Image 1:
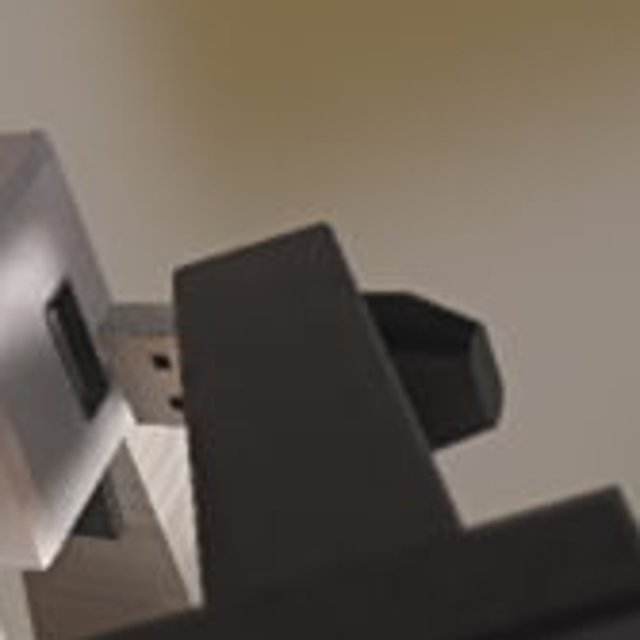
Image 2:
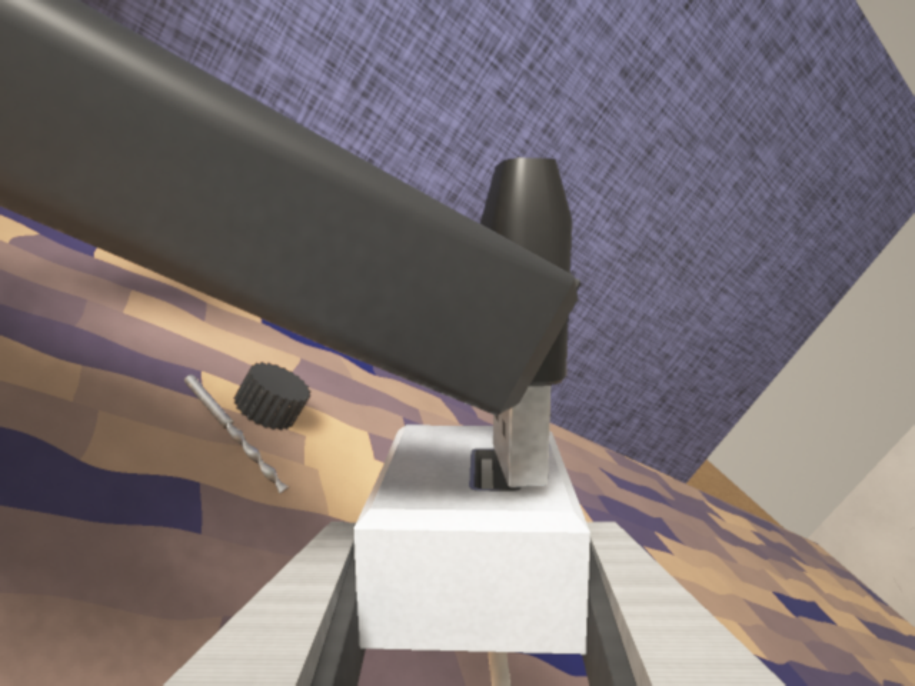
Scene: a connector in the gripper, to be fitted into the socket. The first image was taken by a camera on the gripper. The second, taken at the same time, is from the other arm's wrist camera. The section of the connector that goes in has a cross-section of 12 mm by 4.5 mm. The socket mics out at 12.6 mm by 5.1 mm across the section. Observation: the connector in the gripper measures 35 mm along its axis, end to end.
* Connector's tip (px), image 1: (123, 364)
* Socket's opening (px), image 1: (78, 348)
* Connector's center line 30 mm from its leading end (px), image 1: (431, 373)
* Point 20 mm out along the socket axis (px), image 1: (274, 346)
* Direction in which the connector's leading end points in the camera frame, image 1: [-0.84, 0.07, 0.54]
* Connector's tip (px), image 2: (517, 463)
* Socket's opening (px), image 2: (494, 467)
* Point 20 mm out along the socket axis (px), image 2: (494, 314)
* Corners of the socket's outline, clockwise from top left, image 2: (475, 449), (511, 450), (516, 489), (473, 488)
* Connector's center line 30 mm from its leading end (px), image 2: (523, 210)
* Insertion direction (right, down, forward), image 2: [0.01, 0.98, 0.18]
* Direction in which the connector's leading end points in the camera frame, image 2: [0.01, 0.98, 0.22]
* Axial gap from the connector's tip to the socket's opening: 0.002 m
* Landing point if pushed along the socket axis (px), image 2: (517, 481)
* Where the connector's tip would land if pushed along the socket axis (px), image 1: (102, 364)

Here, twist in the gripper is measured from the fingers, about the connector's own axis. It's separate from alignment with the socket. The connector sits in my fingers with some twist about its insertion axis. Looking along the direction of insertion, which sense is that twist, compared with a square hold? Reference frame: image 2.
Counterclockwise

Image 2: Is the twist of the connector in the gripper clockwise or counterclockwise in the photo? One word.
counterclockwise

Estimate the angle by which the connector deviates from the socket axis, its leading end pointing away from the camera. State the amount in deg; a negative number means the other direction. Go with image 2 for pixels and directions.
2

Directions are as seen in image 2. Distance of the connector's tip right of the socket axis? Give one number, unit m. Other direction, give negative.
0.003

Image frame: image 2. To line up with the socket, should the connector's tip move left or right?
Left

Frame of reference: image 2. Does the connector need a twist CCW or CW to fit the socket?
It needs a 7° twist CW.

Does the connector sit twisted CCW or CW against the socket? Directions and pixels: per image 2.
It sits twisted 7° CCW.

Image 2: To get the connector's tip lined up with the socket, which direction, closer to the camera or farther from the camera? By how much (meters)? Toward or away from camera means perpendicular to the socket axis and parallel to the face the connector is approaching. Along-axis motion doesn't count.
Farther, 0.004 m

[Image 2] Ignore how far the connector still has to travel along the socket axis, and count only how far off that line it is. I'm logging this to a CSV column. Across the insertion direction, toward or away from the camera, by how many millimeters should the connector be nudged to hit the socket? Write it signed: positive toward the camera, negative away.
-4
